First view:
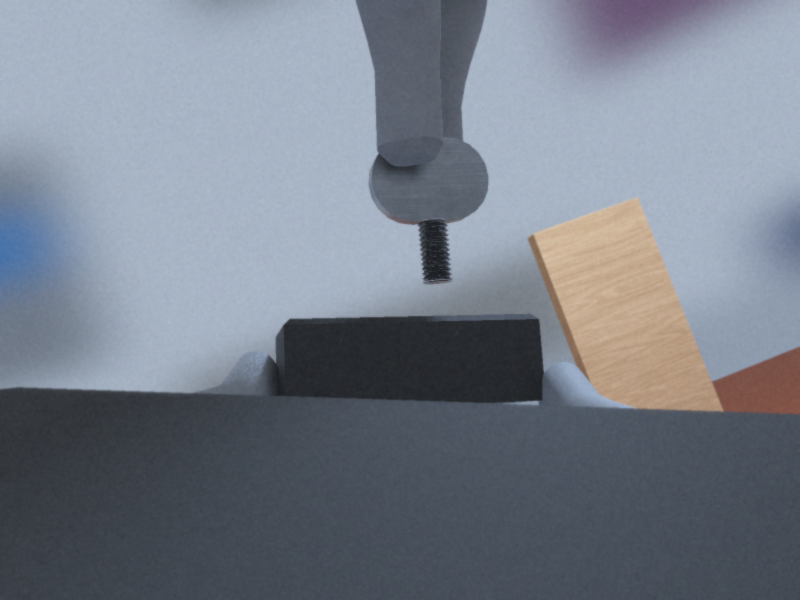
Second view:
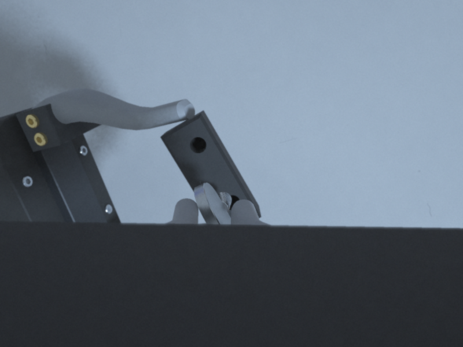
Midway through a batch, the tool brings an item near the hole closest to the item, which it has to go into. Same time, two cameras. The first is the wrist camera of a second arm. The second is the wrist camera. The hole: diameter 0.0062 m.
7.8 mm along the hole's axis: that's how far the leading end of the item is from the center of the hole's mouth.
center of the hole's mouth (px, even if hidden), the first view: (462, 322)
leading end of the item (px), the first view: (437, 282)
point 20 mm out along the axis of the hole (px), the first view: (455, 222)
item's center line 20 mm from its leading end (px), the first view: (428, 181)
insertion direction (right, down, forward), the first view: [0.06, 0.99, -0.16]
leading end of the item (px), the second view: (223, 199)
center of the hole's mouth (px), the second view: (232, 202)
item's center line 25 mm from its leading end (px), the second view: (215, 221)
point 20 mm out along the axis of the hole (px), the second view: (232, 219)
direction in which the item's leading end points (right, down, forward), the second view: [0.09, -0.22, 0.97]
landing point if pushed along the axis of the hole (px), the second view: (224, 193)
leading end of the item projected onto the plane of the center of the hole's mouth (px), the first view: (440, 322)
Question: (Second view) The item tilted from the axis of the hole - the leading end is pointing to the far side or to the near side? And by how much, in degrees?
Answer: 0°
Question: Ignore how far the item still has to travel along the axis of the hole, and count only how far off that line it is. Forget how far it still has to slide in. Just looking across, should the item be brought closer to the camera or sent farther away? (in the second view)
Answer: farther away
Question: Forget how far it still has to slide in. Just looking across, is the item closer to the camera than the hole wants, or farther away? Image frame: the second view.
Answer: closer
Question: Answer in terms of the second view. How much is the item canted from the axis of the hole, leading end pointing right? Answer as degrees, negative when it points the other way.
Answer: 5
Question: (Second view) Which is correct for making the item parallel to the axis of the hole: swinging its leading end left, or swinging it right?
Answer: left
